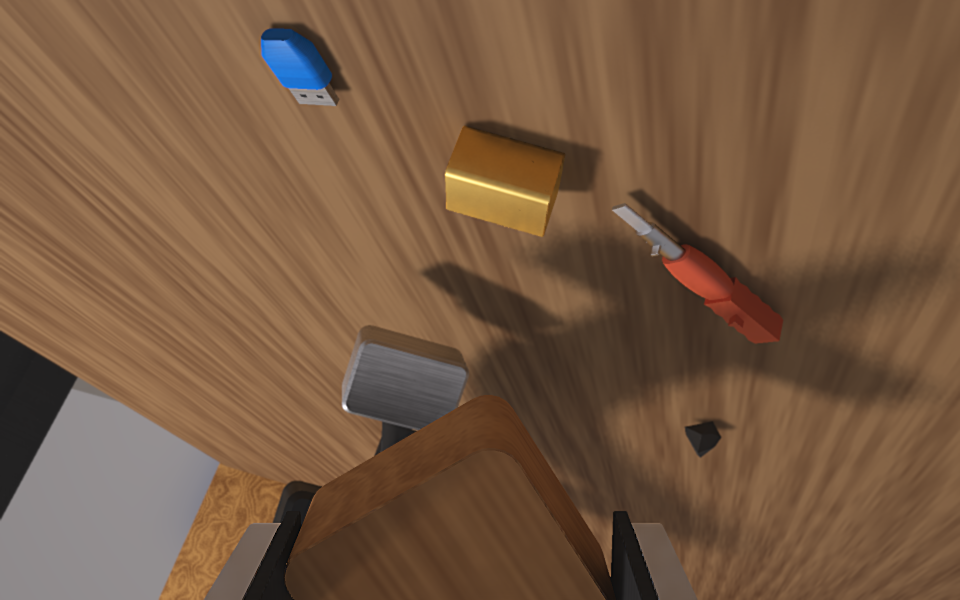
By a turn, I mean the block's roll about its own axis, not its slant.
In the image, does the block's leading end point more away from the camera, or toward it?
Away

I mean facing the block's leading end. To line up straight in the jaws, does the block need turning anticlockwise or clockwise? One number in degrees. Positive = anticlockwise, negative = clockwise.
+31

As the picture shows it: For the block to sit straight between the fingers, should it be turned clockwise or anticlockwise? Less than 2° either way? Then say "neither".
Clockwise
